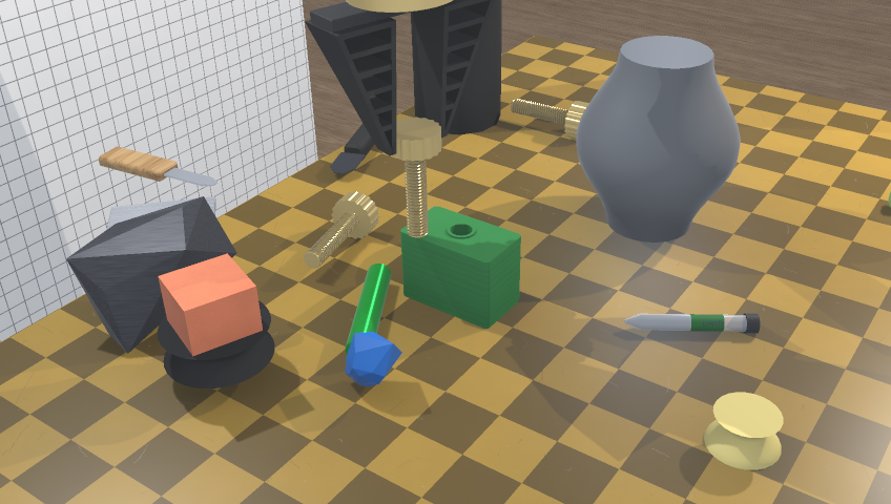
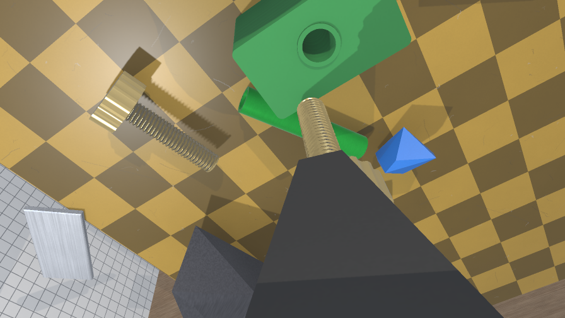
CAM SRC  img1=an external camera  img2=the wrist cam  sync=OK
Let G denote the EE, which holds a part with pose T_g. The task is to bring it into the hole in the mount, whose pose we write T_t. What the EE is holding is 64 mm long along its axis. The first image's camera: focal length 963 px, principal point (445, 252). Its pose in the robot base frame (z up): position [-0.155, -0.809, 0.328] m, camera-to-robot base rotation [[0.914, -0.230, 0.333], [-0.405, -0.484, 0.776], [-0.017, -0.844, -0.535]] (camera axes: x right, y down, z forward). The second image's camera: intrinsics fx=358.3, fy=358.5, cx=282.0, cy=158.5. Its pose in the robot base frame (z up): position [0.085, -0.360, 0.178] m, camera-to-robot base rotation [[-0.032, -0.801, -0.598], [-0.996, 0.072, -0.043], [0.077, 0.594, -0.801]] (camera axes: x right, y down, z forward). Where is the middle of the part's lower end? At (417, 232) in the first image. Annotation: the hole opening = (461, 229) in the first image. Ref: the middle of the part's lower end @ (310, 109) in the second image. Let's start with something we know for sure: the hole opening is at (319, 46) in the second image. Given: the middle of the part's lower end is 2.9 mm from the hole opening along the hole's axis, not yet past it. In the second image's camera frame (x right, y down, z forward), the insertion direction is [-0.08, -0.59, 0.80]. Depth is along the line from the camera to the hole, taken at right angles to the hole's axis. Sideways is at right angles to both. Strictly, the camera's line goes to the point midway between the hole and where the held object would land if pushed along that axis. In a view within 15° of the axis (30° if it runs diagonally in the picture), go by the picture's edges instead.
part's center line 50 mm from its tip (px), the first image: (414, 152)
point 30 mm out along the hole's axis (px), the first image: (460, 183)
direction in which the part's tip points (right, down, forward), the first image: [0.02, 0.84, 0.54]
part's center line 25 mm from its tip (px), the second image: (320, 143)
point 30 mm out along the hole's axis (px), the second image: (334, 79)
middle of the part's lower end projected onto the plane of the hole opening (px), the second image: (309, 106)
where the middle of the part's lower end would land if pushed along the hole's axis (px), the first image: (418, 237)

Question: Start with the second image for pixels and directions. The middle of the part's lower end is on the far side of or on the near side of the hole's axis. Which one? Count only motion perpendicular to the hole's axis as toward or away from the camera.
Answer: far side

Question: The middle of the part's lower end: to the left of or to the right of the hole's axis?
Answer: left

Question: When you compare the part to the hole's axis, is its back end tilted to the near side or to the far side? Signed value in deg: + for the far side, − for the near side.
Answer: 0

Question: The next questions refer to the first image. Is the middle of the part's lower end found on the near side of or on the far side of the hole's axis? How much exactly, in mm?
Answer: near side, 7 mm

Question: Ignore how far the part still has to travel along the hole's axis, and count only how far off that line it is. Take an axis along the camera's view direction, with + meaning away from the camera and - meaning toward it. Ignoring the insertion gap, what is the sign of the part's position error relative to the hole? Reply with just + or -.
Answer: -
